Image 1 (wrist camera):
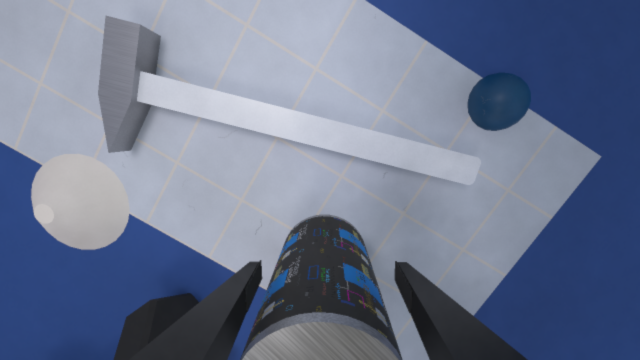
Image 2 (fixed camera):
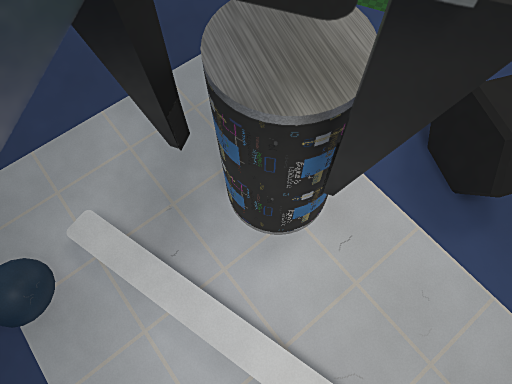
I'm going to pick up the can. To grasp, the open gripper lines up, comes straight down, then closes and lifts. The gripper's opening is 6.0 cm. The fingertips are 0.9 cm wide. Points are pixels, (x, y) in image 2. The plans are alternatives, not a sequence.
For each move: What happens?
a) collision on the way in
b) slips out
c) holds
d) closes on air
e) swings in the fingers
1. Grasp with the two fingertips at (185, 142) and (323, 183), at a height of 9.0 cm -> b
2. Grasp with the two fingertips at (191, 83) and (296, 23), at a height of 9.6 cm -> b
